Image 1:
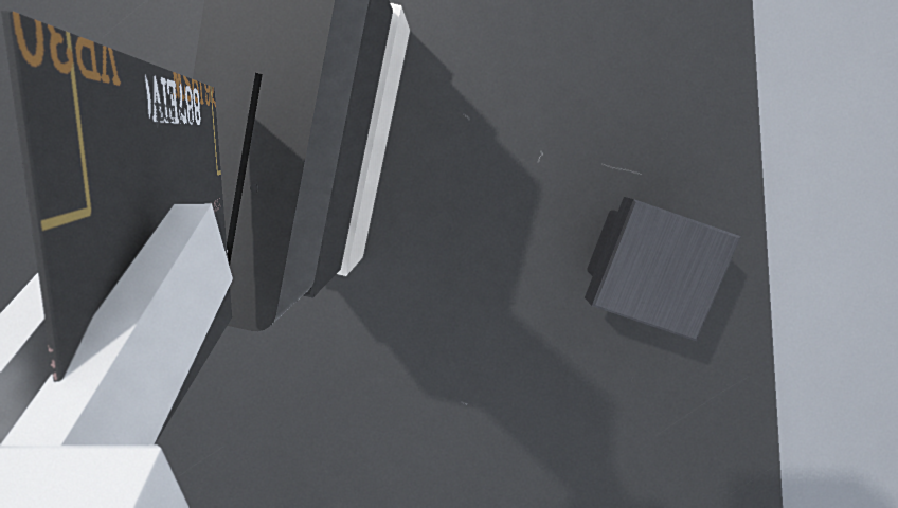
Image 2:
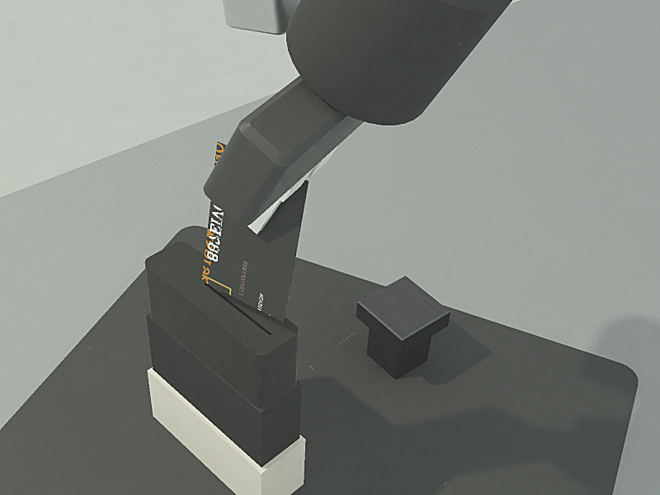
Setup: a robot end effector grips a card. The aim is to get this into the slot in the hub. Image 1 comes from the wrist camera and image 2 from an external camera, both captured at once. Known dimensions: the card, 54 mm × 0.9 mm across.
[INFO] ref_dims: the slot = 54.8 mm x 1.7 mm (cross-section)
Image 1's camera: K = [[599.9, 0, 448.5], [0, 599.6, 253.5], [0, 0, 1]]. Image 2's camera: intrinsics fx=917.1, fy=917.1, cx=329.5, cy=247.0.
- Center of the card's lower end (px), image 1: [221, 206]
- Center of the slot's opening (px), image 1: [240, 184]
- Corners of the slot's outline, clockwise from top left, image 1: [254, 75], [261, 76], [225, 288], [219, 286]
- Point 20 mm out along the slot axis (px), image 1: [207, 189]
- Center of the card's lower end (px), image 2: [242, 301]
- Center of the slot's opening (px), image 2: [237, 308]
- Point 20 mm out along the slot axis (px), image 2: [236, 281]
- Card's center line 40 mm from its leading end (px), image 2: [251, 239]
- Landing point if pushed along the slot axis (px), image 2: [242, 313]
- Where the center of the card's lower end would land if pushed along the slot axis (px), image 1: [235, 203]
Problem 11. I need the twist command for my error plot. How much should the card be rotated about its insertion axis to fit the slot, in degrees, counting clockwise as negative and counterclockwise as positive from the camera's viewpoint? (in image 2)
-13°
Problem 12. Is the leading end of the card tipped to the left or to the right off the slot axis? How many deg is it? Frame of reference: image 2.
Left, 8°
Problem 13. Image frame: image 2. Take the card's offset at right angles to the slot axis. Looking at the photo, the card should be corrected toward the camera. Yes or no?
No
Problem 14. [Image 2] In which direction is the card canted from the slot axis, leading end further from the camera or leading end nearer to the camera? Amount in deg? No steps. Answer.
Nearer, 7°
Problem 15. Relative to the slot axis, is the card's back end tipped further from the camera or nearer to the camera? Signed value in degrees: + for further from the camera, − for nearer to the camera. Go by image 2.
7
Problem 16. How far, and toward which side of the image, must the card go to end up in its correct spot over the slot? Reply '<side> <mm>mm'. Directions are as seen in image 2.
left 2.9mm
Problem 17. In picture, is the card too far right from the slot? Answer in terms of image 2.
Yes
